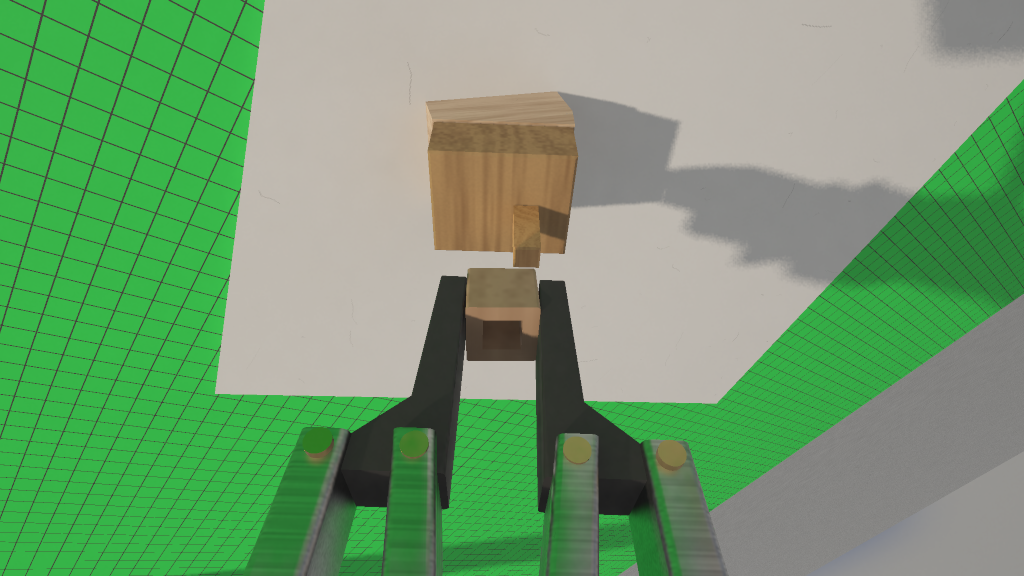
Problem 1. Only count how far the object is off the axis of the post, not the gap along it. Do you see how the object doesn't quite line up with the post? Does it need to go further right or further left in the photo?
It needs to go further right.

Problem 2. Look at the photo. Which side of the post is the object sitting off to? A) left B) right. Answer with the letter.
A

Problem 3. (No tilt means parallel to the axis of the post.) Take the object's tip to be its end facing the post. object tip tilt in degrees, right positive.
-2

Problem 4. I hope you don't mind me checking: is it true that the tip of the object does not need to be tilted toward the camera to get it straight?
No

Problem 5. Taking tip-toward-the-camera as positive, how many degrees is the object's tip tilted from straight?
-6 degrees

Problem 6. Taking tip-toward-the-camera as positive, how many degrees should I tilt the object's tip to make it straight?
6 degrees

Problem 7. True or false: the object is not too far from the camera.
True
